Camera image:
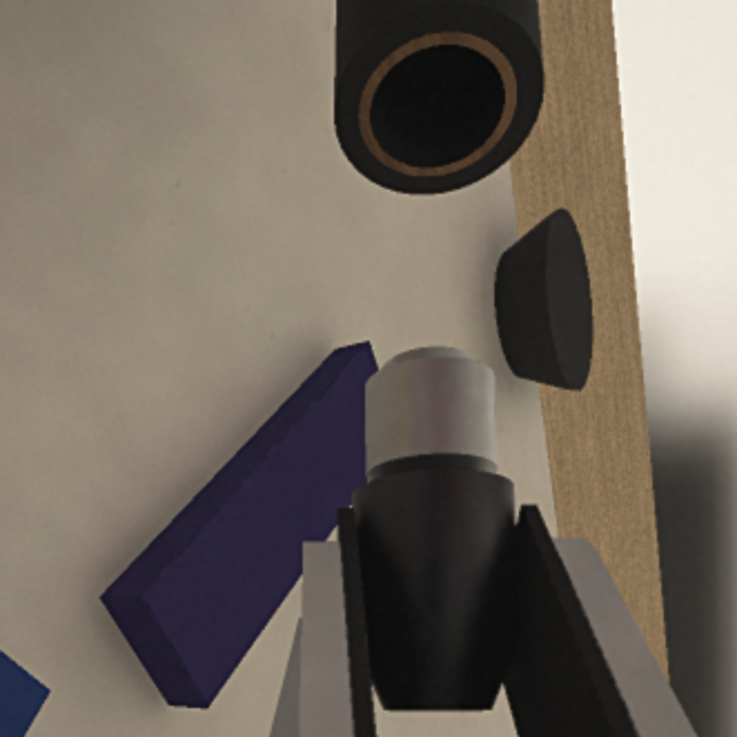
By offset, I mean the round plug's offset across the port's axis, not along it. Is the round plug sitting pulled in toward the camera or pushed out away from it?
Pushed out away from the camera, 8.0 mm.
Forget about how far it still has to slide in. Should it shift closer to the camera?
Yes
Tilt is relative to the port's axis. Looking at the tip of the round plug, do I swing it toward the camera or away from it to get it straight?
Away
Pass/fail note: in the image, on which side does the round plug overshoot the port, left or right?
Left
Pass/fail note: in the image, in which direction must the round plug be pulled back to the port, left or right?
Right
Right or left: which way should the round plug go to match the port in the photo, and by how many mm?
Right, 1.5 mm
